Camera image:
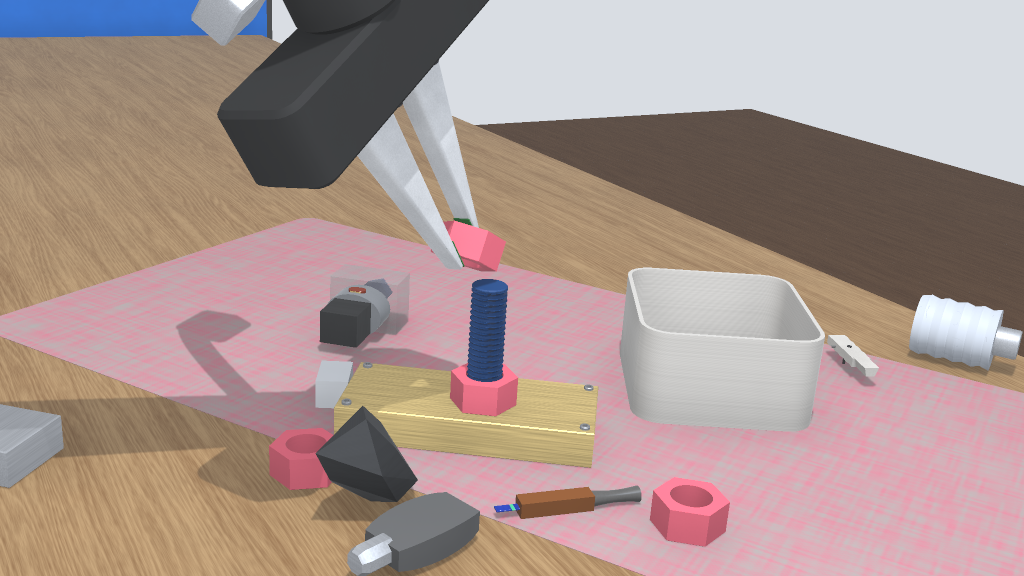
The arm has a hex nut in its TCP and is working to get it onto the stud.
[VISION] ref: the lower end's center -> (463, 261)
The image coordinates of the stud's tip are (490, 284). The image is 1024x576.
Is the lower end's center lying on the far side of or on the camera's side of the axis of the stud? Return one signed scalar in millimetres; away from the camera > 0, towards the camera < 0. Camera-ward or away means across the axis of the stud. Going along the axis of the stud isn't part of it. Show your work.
Lower end at (463, 261), stud at (490, 284)
Gap along the axis ≈ 10.0 mm
Pushed straight on, it lands at (462, 279)
Its miss has a component of 3.6 px away from the camera
Scale that way ≈ 0.63 px/mm
Offset = 3.6 / 0.63 = 5.7 mm
=> 5.7
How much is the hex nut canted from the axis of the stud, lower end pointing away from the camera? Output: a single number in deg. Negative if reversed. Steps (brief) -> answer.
If it were straight, the hex nut would be seen about 71° from end-on
It's seen about 98° from end-on
Its top leans 98 - 71 = 27° away from the camera, so its lower end points towards the camera
=> -27
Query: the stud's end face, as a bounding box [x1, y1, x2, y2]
[472, 278, 507, 290]
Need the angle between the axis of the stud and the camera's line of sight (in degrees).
70
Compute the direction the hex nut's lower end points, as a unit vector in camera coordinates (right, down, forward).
[-0.30, 0.95, -0.13]
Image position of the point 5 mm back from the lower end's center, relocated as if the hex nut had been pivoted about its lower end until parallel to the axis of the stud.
(463, 252)
